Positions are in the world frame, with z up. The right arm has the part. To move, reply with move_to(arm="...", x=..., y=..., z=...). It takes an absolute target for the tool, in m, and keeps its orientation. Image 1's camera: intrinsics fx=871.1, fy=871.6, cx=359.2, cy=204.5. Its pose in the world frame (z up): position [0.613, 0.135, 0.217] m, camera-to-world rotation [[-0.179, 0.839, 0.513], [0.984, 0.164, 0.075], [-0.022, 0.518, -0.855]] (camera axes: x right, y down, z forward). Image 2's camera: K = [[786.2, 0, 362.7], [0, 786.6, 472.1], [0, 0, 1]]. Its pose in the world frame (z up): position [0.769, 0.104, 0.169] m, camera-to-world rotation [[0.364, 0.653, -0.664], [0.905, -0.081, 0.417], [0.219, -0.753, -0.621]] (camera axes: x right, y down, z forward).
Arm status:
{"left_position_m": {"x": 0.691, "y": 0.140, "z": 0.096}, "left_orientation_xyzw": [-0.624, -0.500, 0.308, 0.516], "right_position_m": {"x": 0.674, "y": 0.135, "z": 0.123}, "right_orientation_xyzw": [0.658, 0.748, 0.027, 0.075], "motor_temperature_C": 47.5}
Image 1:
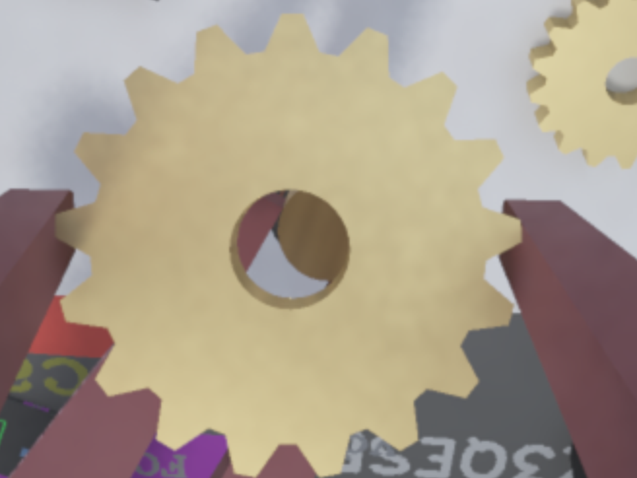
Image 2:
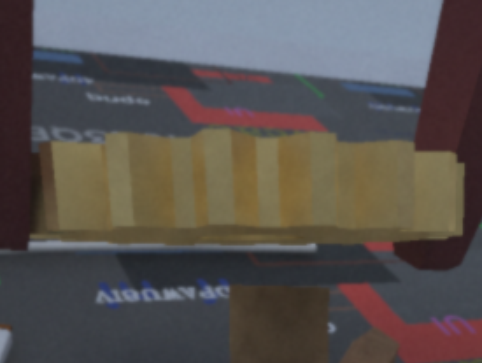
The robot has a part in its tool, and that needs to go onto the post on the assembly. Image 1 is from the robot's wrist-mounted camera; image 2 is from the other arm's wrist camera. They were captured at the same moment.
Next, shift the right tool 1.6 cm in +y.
move_to(arm="right", x=0.674, y=0.151, z=0.123)

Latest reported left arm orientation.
[-0.624, -0.500, 0.308, 0.516]
